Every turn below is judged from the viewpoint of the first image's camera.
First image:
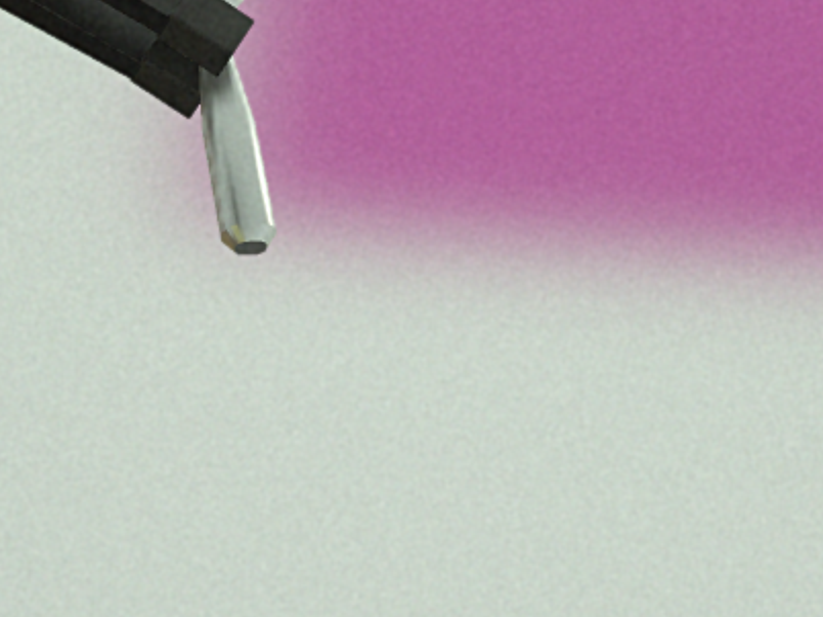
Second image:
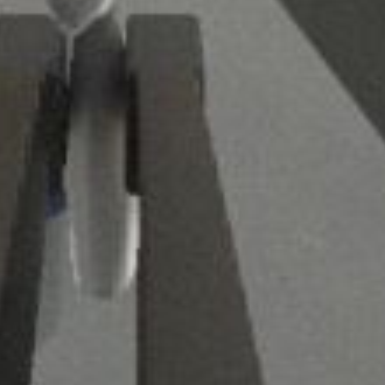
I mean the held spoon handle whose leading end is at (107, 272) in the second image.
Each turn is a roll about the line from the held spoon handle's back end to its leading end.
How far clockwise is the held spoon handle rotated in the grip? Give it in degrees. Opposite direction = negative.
-17

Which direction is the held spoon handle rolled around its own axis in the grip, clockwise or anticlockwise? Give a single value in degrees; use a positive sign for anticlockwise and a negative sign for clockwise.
17
